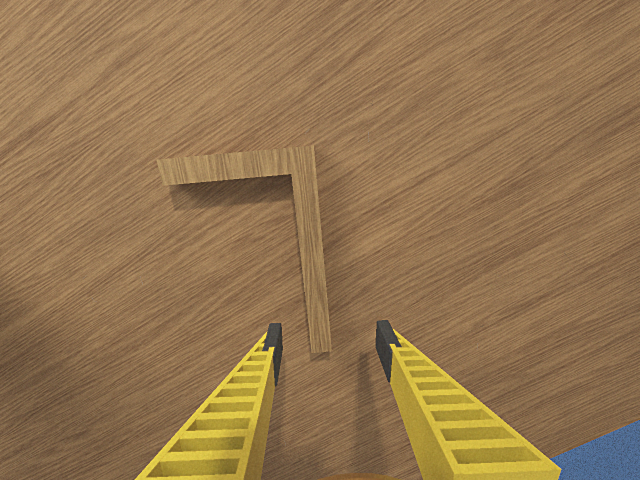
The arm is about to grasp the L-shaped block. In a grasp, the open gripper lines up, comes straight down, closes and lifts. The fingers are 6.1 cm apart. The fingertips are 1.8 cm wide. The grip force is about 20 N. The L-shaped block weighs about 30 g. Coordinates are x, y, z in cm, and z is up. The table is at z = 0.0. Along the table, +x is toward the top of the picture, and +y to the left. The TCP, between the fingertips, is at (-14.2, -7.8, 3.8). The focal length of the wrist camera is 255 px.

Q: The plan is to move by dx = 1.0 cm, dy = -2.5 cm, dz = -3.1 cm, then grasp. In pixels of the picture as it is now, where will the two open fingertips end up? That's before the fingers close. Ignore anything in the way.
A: (320, 298) and (399, 296)

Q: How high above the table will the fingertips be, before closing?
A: 0.8 cm

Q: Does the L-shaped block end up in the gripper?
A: No
